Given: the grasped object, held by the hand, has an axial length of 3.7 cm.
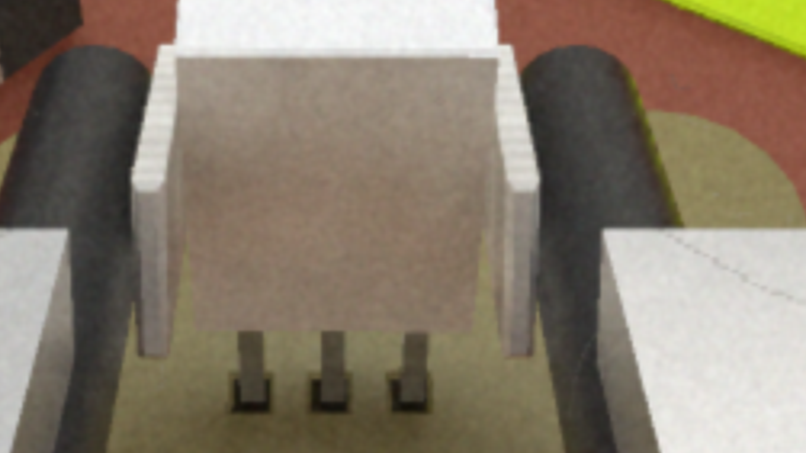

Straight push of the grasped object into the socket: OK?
Yes. It's lined up and straight, so guide it straight in.
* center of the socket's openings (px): [330, 393]
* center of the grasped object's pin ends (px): [332, 390]
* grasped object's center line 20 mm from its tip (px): [334, 202]
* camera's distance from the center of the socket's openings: 12.5 cm

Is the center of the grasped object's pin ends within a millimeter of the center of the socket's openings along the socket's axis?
yes
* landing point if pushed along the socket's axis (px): [332, 392]
